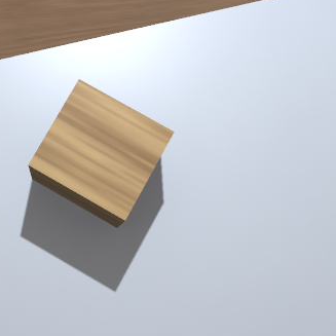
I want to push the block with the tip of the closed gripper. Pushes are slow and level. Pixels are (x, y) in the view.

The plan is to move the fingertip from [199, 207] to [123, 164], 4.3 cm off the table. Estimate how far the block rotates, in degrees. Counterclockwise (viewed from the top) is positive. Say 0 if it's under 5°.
0
